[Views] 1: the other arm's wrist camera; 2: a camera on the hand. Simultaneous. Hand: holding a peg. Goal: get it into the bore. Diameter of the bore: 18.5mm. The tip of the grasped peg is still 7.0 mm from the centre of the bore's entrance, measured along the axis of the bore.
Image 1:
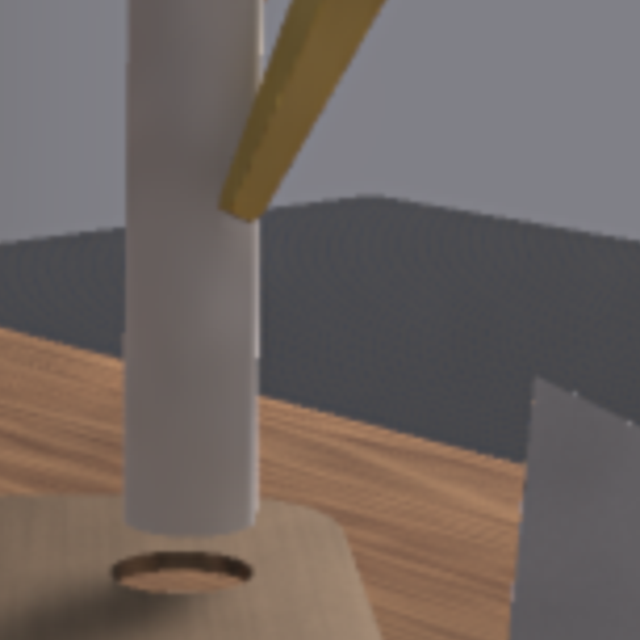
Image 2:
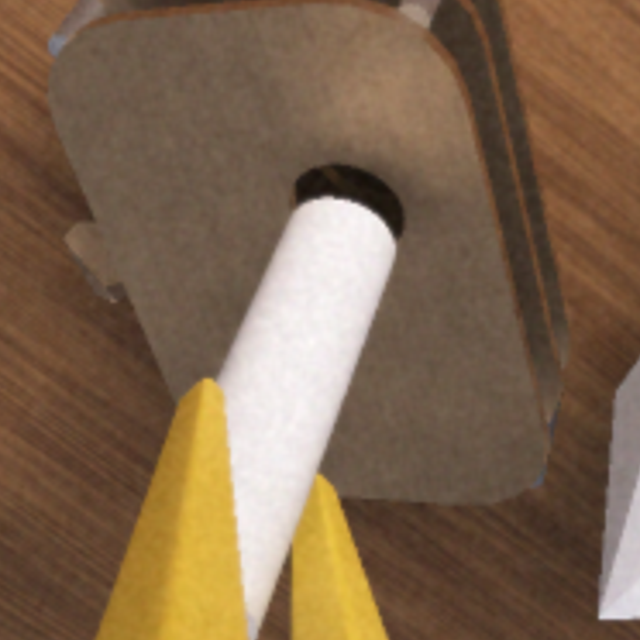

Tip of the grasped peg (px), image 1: (189, 518)
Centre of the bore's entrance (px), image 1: (182, 571)
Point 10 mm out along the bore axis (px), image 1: (182, 494)
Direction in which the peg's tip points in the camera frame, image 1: [-0.01, 0.99, 0.12]
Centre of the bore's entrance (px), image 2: (346, 211)
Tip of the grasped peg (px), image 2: (340, 242)
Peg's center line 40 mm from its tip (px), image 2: (260, 437)
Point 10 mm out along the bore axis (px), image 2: (329, 253)
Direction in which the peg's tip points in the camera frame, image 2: [0.34, -0.63, 0.70]
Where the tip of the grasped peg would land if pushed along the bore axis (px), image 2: (352, 212)
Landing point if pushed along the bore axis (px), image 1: (188, 572)
